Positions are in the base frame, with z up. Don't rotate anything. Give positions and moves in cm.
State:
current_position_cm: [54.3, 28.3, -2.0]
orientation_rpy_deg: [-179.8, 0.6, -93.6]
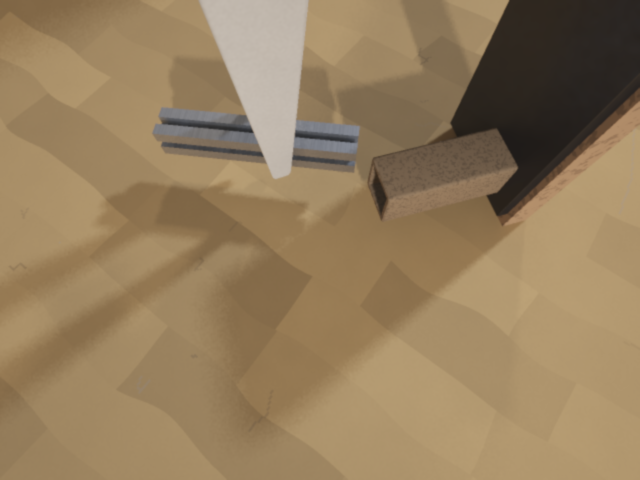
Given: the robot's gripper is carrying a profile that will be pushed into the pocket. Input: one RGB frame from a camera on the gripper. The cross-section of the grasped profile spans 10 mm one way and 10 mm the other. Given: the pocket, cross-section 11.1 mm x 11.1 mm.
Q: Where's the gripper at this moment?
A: [54.3, 28.3, -2.0]
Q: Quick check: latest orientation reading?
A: [-179.8, 0.6, -93.6]
